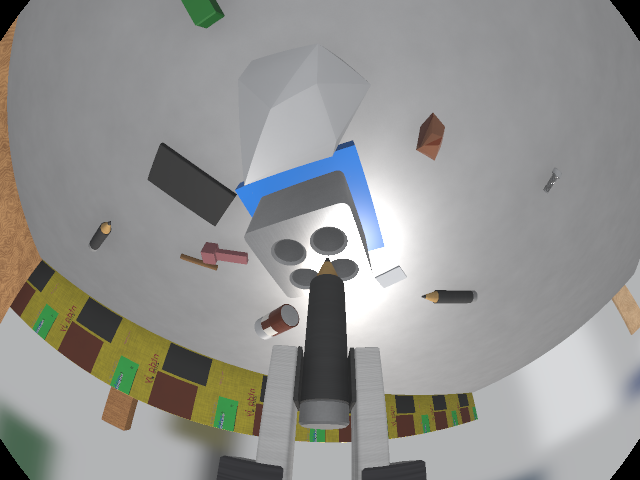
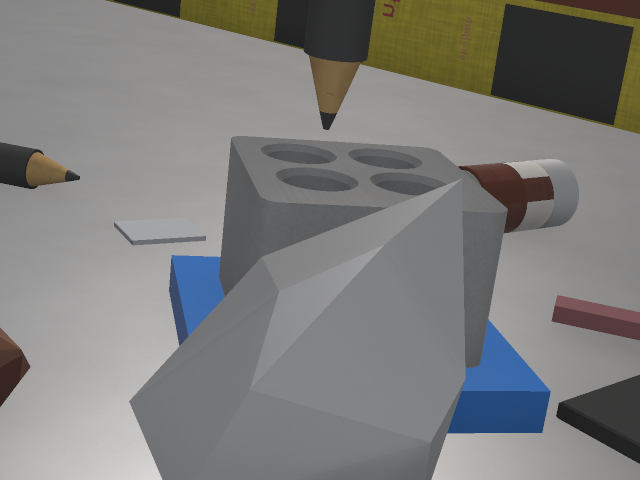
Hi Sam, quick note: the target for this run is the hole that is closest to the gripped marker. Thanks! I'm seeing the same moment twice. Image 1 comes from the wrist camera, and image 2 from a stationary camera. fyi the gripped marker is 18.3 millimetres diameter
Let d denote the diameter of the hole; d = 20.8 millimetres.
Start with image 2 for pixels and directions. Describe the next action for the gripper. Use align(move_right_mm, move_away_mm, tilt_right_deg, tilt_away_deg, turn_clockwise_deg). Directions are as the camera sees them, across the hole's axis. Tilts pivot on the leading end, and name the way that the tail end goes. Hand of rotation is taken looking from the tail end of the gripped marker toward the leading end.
align(-0.9, -0.3, 0, 3, 0)
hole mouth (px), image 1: (328, 241)
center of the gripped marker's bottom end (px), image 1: (327, 258)
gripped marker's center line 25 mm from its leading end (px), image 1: (327, 290)
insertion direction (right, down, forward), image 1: [0.02, -0.64, 0.77]
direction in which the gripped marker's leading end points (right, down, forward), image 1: [0.03, -0.60, 0.80]
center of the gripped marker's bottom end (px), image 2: (326, 129)
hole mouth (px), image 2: (317, 178)
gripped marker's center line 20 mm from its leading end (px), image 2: (334, 61)
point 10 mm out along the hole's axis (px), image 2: (320, 146)
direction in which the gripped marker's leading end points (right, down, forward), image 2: [-0.12, 0.92, 0.36]
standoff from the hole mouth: 15.2 mm
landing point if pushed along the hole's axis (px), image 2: (320, 179)
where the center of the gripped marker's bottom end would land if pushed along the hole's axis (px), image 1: (327, 242)
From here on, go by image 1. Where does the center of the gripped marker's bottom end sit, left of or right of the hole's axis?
left
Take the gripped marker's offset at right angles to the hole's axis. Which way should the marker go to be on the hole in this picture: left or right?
right
